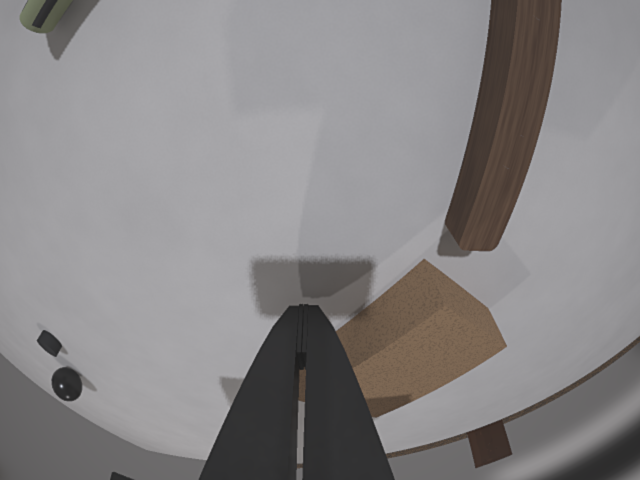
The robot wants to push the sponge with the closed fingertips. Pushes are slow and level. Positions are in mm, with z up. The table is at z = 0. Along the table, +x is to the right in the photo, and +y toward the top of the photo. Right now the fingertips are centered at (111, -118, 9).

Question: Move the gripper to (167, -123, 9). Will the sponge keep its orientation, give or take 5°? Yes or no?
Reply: No

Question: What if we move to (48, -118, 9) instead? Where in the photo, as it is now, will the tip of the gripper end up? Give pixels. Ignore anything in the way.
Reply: (178, 307)

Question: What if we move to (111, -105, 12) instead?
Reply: (303, 299)
